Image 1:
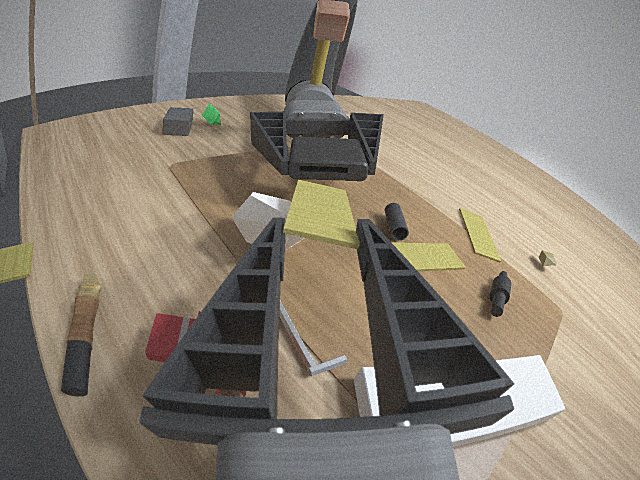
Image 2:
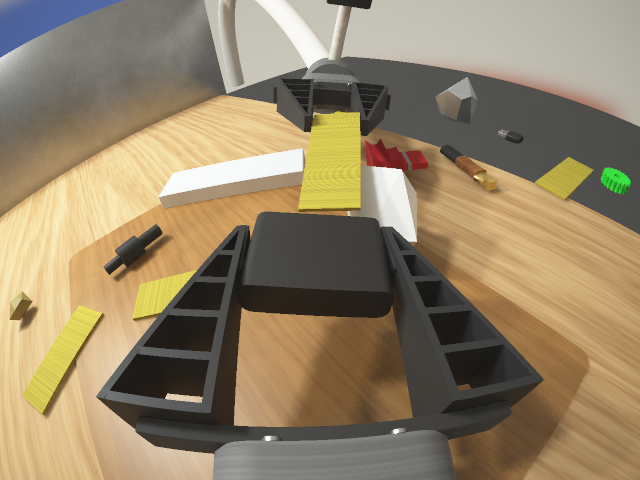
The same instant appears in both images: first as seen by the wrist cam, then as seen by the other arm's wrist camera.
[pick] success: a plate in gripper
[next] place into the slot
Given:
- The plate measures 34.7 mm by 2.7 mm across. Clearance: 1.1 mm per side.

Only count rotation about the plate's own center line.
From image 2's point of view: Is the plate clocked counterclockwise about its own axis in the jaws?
yes

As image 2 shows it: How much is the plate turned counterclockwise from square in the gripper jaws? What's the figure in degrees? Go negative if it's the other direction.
11
